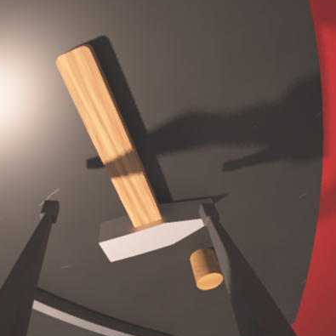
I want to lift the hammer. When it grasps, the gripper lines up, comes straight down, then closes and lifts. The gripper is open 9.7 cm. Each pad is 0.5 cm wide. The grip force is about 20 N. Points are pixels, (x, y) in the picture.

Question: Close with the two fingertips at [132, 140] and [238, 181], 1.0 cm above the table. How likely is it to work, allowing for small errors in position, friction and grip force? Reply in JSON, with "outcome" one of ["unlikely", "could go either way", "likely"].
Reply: {"outcome": "unlikely"}
